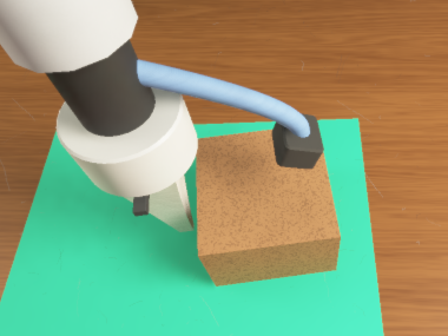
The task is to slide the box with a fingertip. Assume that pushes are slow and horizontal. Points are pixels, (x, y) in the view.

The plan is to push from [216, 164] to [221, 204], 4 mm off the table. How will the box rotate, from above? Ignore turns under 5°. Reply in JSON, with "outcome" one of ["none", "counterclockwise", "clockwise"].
{"outcome": "counterclockwise"}
